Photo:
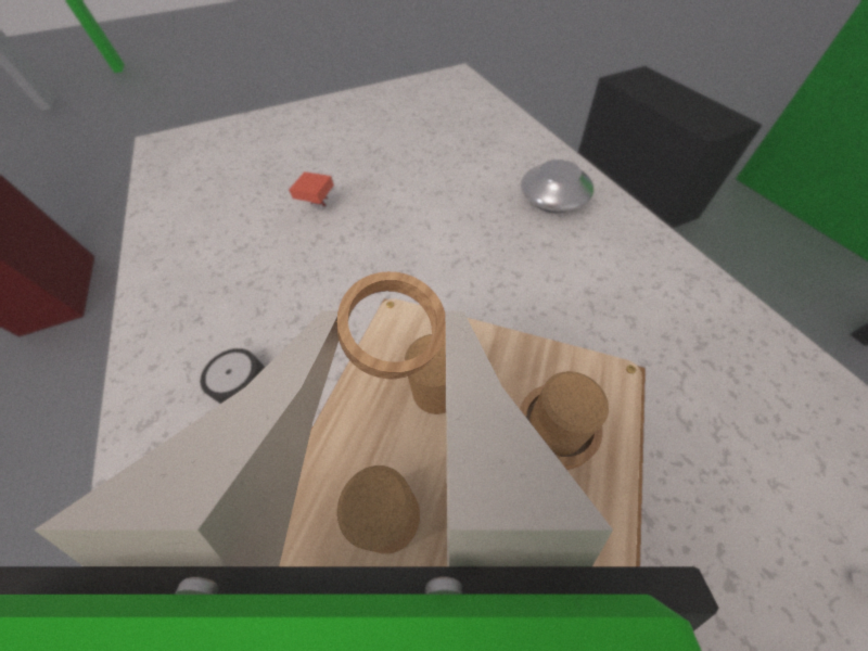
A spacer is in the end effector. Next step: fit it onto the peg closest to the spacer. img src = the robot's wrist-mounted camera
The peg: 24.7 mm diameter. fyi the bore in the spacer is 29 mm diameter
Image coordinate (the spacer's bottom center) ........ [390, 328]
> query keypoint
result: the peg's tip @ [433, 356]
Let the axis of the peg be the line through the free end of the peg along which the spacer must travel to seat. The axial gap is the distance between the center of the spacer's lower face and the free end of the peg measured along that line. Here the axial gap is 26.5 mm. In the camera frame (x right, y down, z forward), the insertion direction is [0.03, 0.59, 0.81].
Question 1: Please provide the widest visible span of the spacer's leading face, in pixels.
103
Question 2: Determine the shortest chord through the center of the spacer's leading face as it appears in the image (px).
95
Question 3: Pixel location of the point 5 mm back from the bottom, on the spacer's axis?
[392, 323]
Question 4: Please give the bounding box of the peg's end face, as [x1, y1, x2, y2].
[408, 335, 459, 379]
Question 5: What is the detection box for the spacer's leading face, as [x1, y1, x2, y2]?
[337, 283, 440, 379]
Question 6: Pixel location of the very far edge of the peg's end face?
[429, 335]
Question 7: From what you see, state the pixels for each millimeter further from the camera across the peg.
2.1
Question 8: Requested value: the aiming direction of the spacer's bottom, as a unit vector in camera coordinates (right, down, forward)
[-0.25, 0.41, 0.88]
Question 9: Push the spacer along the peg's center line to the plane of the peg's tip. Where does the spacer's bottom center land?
[400, 364]
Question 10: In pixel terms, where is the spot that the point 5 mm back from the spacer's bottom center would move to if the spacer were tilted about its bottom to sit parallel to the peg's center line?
[388, 320]
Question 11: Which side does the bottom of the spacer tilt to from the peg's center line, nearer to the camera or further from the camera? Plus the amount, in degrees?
14° further
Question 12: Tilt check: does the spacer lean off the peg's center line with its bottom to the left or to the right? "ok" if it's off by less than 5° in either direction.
Left
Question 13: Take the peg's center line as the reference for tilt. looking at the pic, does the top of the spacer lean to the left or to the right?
right
